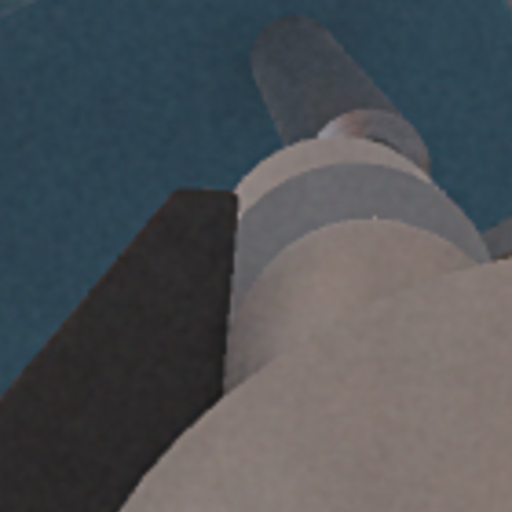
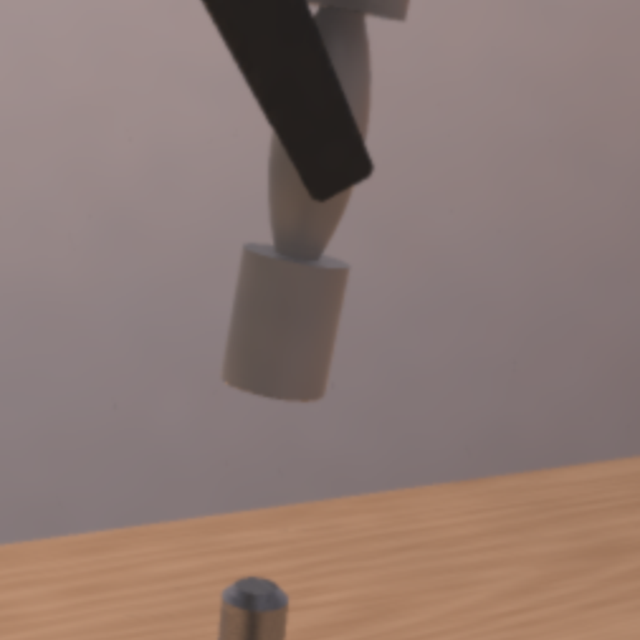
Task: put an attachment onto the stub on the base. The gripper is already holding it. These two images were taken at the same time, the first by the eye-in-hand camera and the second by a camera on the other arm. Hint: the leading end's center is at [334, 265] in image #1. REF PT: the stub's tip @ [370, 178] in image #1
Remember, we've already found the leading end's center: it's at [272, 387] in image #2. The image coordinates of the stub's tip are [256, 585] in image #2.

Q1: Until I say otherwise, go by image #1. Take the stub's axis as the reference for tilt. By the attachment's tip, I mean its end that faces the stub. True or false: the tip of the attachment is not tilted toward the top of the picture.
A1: True
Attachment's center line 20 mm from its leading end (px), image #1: [357, 333]
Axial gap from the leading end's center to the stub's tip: 24.5 mm
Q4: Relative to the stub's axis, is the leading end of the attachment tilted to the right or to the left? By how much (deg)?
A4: 3° right
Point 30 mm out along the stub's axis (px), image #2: [278, 355]
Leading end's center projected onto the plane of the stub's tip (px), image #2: [255, 569]
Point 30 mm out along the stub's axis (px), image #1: [446, 296]
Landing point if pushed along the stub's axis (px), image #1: [294, 174]
